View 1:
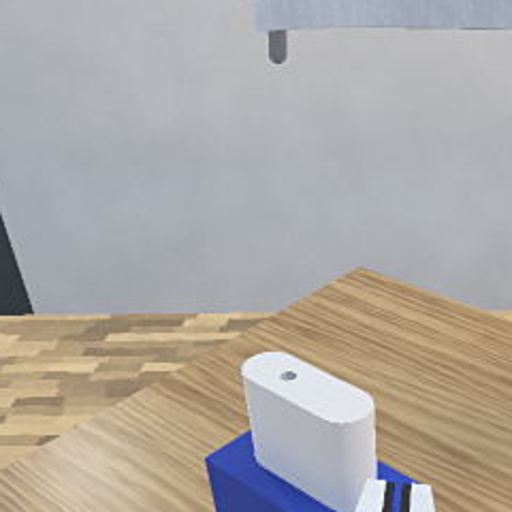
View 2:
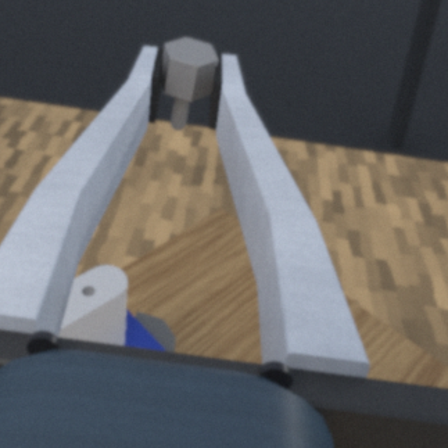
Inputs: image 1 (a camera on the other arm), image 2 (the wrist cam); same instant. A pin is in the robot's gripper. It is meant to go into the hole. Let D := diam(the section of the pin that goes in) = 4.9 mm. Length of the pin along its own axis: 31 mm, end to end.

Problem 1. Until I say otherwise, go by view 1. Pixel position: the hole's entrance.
[288, 376]
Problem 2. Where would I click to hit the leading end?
[277, 63]
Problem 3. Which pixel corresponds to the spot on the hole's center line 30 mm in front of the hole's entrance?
[277, 288]
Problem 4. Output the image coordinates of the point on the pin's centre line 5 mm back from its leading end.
[277, 43]
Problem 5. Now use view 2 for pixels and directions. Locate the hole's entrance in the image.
[88, 291]
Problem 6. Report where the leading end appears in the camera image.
[177, 129]
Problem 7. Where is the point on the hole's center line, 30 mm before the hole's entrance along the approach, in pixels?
[89, 232]
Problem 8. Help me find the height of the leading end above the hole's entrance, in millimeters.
82.1 mm
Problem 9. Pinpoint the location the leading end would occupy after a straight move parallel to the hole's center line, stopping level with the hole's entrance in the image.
[162, 308]
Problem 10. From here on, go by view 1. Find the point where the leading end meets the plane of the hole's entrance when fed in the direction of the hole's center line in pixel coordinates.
[303, 326]
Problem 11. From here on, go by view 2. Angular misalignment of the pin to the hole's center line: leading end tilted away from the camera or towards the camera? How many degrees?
Away, 5.1°
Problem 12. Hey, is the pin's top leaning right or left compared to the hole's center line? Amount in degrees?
Right, 4.2°
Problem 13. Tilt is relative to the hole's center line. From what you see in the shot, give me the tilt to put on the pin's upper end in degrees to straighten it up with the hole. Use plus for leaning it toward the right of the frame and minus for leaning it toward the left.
-4.2°
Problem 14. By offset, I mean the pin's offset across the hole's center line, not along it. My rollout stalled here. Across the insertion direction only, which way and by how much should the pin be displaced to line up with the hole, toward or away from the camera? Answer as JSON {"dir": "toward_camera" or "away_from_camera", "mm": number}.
{"dir": "away_from_camera", "mm": 7.2}
